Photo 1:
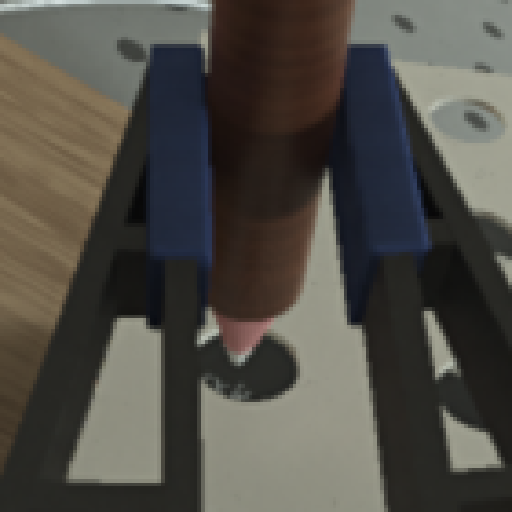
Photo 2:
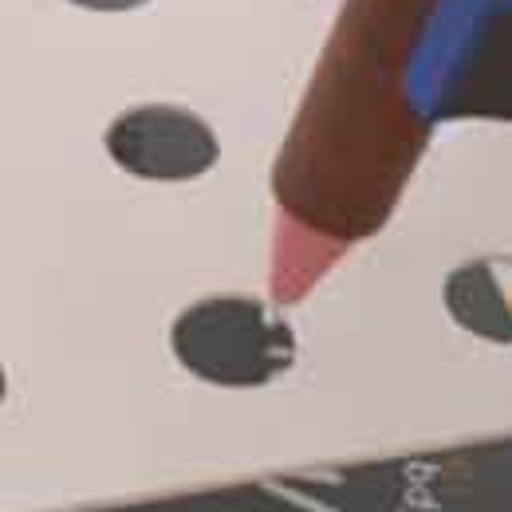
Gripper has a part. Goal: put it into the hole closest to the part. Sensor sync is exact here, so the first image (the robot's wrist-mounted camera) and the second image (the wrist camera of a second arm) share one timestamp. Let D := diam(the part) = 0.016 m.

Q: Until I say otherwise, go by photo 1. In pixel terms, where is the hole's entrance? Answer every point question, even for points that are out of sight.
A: [247, 361]
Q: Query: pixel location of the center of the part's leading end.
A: [237, 360]
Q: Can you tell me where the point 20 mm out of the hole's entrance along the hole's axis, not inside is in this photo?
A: [264, 279]
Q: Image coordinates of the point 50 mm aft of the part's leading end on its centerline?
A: [263, 166]
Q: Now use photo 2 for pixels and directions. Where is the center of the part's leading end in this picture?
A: [269, 322]
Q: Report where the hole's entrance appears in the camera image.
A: [234, 338]
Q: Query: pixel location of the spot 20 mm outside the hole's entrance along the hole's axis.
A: [249, 235]
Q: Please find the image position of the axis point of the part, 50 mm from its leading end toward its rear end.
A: [406, 31]
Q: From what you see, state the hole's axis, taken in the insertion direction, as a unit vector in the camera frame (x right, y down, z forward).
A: [-0.13, 0.62, 0.77]
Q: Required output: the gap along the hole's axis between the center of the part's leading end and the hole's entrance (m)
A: 0.0044 m
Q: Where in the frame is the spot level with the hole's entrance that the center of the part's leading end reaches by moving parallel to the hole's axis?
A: [265, 343]
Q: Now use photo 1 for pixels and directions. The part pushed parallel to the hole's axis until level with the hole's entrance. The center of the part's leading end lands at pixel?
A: [233, 377]
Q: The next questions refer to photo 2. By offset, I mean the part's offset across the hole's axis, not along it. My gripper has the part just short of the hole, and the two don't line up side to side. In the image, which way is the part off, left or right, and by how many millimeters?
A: Right, 4.3 mm
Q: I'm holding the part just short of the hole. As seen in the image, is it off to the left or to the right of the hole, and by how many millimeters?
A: To the right, 4.3 mm
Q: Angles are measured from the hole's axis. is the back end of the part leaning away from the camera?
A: yes
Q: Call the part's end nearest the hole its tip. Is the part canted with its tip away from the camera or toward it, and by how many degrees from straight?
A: Tip toward the camera, 2°
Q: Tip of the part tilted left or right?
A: Left
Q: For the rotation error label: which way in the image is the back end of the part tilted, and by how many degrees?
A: Right, 11°
